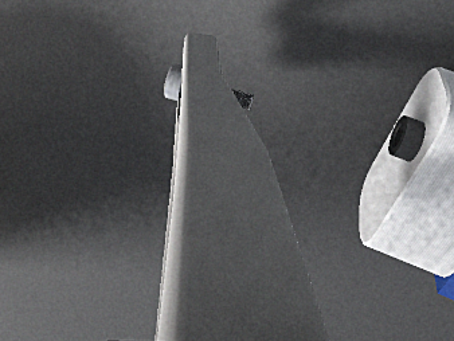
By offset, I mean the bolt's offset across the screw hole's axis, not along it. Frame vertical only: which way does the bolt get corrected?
Toward the top
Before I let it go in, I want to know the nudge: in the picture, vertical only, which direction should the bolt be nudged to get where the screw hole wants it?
Up
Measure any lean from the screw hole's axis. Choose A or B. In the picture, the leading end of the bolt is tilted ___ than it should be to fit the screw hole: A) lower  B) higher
B
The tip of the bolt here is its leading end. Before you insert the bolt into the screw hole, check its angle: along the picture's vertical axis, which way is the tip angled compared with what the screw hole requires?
Up
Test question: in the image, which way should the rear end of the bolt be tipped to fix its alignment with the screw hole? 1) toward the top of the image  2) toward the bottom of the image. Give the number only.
1
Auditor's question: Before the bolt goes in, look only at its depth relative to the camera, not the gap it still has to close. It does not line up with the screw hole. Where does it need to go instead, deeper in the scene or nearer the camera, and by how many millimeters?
Nearer the camera, 5 mm
